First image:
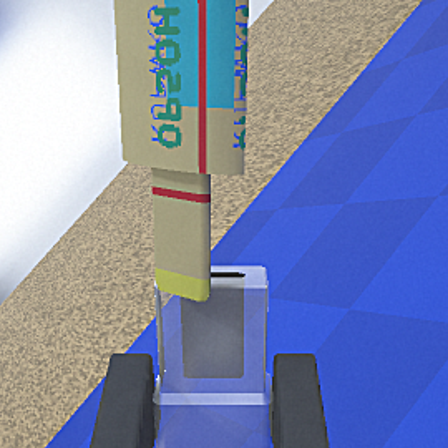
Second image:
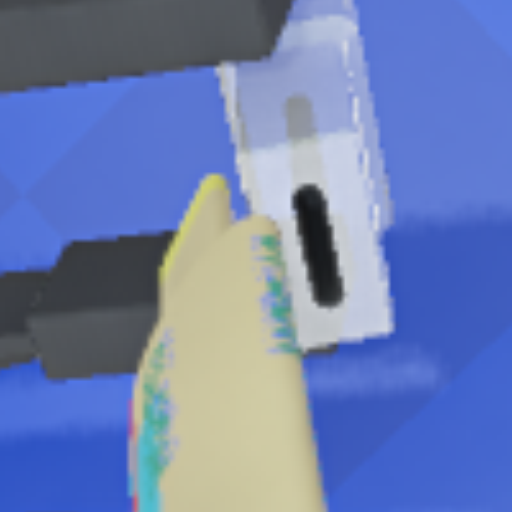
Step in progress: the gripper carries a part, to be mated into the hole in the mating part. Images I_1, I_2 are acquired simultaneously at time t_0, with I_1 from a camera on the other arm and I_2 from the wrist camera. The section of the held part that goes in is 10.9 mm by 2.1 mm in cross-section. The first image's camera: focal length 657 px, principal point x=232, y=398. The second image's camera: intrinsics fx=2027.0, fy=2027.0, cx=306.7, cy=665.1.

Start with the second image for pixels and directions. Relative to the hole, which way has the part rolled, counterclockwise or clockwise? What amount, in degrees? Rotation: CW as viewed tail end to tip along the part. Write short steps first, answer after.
Across its tip, its midline runs from x=183, y=220 to x=203, y=229
Matched to the hole, that would run from x=182, y=227 to x=203, y=222
So it's rolled about 37° clockwise
=> Clockwise, 37°
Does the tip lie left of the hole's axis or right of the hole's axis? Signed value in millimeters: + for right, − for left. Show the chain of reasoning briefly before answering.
Tip at x=193, y=225, hole at x=318, y=247
Gap along the axis ≈ 0.2 mm
Pushed straight in, it lands at x=193, y=223
Its miss has a component of 123.6 px left
Scale that way ≈ 11.89 px/mm
Offset = 123.6 / 11.89 = 10.4 mm
=> -10.4
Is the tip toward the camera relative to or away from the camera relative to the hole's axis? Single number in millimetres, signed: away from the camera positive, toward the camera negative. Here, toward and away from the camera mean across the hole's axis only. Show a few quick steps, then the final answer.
The second image: tip at x=193, y=225, hole at x=318, y=247
The first image: tip at x=182, y=294, hole at x=211, y=275
Let g be the gap along the axis, d the offset away from the second image's camera, and s the offset to the right in the second image
s ≈ -10.4 mm
In the second image it looks -3.1 mm out along the axis: 0.45 g + 0.89 d + 0.06 s = -3.1
In the first image it looks -3.0 mm out along the axis: 0.95 g - 0.06 d + 0.32 s = -3.0
Solving: g = 0.2 mm, d = -2.9 mm
=> -2.9
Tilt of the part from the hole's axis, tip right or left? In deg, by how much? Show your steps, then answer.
Tip at x=193, y=225
30 mm back along its center line: x=210, y=413
If it were straight, that would be at x=194, y=409
The difference has a component of 15.9 px right
At about 13.9 px/mm, that's 15.9 / 13.9 = 1.1 mm
Its tail end leans asin(1.1 / 30) = 2° that way, so its tip points left
=> Left, 2°
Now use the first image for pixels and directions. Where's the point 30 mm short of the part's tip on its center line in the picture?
x=178, y=87
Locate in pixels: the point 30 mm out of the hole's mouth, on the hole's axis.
x=208, y=83
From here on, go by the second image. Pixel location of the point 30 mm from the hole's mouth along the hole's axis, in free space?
x=339, y=433
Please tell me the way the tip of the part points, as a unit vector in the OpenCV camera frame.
[-0.09, -0.62, 0.78]
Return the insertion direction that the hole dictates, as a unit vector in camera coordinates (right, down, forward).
[-0.05, -0.61, 0.79]
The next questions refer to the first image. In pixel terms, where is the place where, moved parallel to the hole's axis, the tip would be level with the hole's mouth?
x=182, y=295
